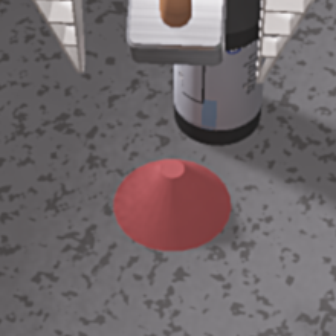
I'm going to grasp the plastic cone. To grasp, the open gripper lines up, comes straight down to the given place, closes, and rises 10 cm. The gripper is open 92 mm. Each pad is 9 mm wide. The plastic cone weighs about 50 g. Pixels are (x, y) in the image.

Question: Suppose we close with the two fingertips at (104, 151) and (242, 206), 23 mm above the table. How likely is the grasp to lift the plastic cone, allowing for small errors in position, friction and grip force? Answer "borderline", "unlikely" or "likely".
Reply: unlikely
